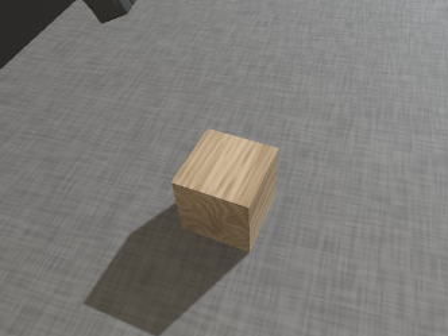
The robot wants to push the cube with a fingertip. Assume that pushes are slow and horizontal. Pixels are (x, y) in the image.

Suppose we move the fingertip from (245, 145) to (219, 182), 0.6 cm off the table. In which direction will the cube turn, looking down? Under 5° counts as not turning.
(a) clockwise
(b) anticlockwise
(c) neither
b
